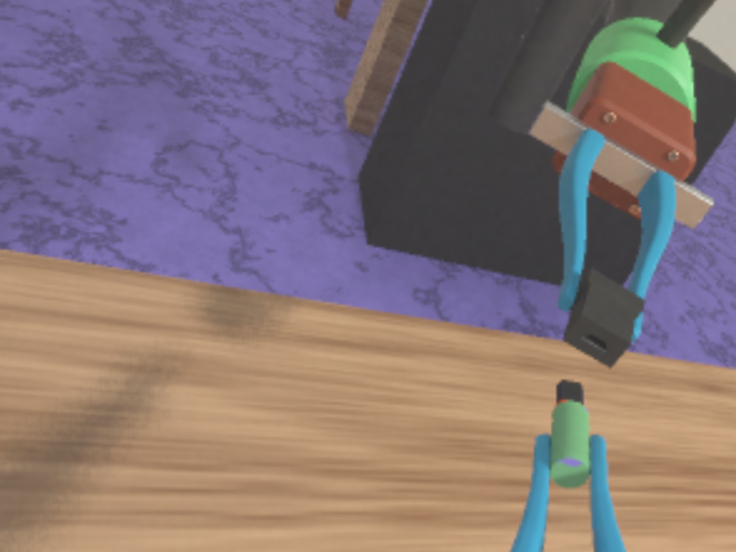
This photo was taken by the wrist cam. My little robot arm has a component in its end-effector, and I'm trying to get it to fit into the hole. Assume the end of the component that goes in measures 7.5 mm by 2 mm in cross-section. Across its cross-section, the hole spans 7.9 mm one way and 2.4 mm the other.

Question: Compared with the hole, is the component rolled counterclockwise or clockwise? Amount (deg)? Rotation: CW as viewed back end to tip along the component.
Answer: Unclear from this view: probably between 13 degrees counterclockwise and 42 degrees counterclockwise. I'd look again from closer, or from another side.
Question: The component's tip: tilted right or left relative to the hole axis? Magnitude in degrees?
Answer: 8 degrees left
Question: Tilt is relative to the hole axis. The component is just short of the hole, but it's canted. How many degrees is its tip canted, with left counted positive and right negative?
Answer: +8°
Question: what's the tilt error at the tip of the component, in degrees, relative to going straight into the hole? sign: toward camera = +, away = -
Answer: -10°
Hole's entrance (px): (596, 342)
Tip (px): (571, 384)
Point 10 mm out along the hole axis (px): (591, 364)
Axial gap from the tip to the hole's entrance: 20.6 mm
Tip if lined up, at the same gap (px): (585, 390)
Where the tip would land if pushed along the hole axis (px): (583, 336)
